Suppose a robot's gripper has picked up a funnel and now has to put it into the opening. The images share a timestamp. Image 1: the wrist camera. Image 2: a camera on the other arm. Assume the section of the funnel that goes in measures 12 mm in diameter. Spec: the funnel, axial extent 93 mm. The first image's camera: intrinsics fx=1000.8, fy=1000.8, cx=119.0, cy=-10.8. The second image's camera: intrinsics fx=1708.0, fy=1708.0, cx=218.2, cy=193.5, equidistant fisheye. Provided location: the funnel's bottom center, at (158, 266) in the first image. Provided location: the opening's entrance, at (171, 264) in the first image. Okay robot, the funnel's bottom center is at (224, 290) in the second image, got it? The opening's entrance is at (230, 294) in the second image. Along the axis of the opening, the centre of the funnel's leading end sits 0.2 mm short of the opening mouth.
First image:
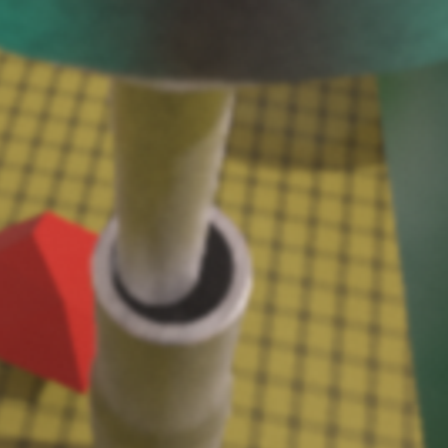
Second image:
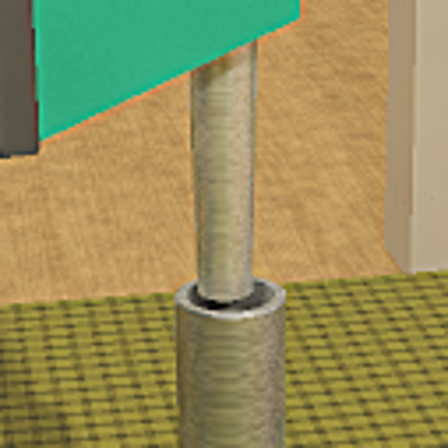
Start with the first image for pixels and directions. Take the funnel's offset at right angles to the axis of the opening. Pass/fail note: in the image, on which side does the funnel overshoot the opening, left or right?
Left
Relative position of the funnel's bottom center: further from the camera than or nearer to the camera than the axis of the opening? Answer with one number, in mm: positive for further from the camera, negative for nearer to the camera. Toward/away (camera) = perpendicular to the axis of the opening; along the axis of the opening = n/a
-0.6
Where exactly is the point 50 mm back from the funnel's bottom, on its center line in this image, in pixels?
(177, 11)
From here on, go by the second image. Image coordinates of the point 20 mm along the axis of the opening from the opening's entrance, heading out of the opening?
(229, 186)
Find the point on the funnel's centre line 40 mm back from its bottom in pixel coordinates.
(222, 70)
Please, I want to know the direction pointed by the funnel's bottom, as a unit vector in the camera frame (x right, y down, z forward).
[0.01, 0.94, 0.33]
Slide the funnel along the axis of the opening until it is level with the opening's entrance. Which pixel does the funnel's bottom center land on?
(224, 291)
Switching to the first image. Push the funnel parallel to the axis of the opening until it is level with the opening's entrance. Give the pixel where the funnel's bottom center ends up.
(158, 267)
